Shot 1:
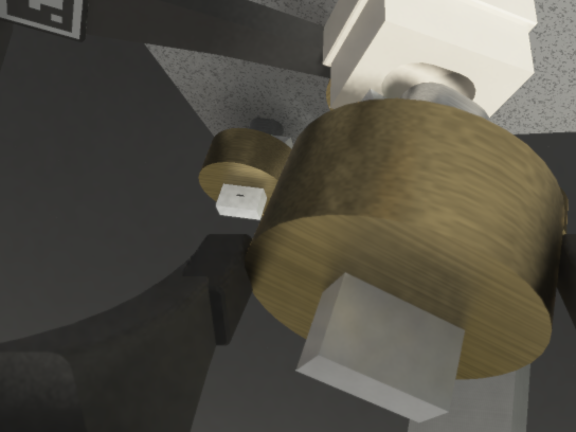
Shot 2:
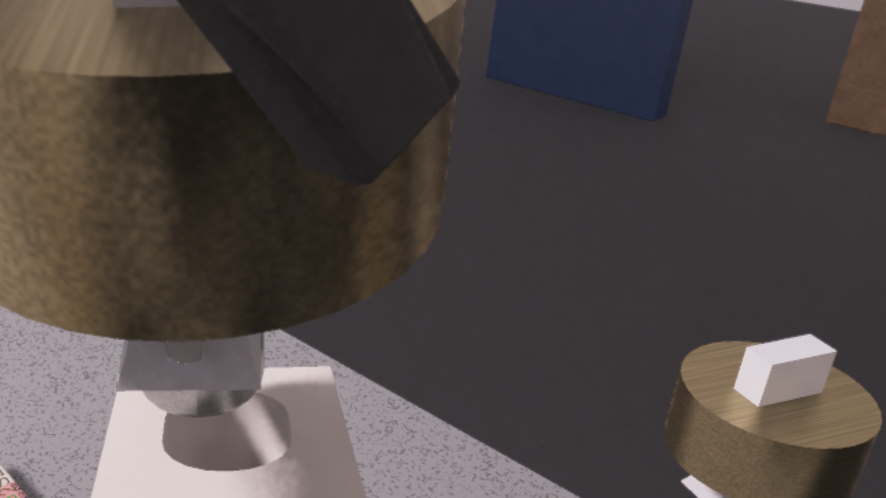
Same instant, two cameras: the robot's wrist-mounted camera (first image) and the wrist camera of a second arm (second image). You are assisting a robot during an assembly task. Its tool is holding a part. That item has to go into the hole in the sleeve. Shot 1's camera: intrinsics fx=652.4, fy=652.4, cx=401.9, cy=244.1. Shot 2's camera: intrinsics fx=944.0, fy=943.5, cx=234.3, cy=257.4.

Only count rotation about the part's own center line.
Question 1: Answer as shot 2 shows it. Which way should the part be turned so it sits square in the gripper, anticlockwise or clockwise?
Anticlockwise
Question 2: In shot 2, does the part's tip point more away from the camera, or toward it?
Away
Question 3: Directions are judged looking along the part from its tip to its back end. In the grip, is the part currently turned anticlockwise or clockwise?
Anticlockwise
